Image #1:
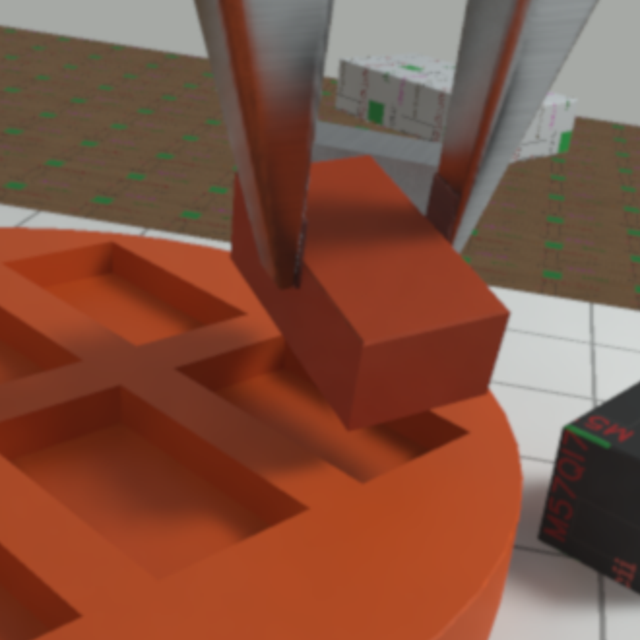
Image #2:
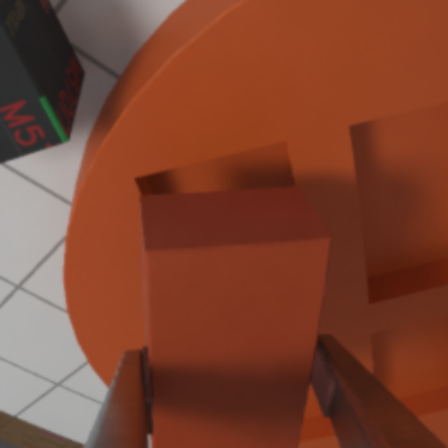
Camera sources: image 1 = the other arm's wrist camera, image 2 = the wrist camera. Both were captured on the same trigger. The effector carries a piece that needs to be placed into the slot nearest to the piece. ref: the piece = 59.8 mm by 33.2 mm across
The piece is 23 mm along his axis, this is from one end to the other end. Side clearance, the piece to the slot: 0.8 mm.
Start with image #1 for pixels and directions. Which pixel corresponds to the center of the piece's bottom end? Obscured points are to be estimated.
(353, 325)
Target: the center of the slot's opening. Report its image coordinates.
(319, 399)
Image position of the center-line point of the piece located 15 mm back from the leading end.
(362, 270)
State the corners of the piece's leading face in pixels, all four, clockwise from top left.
(233, 261), (356, 239), (483, 395), (348, 431)
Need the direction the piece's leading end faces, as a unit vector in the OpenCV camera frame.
[-0.17, 0.70, 0.70]
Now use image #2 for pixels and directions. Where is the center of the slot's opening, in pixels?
(239, 255)
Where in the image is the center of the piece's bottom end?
(216, 308)
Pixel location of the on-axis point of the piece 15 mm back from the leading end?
(227, 350)
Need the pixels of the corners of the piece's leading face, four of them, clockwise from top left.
(141, 196), (295, 188), (273, 394), (149, 404)
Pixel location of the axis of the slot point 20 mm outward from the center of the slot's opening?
(246, 317)
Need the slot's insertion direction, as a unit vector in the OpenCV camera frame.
[0.06, -0.62, 0.78]
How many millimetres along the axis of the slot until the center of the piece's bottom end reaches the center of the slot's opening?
17.7 mm
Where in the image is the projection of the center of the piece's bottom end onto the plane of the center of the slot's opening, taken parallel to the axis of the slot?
(213, 254)
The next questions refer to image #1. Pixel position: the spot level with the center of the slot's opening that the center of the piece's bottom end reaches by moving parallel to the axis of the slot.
(345, 396)
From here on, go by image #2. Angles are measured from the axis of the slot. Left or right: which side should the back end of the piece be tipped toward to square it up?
Left
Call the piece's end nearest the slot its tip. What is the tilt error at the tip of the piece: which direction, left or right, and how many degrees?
Left, 6.8°
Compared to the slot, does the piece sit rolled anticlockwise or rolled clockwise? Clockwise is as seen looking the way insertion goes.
clockwise
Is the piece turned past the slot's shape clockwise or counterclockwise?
clockwise
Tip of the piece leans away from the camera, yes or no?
Yes
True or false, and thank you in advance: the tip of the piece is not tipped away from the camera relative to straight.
False
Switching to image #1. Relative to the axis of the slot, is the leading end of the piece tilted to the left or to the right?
left
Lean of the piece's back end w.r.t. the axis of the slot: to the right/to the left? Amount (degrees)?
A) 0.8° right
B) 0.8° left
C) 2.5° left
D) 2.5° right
D
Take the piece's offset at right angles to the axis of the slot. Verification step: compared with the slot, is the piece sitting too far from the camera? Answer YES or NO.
YES
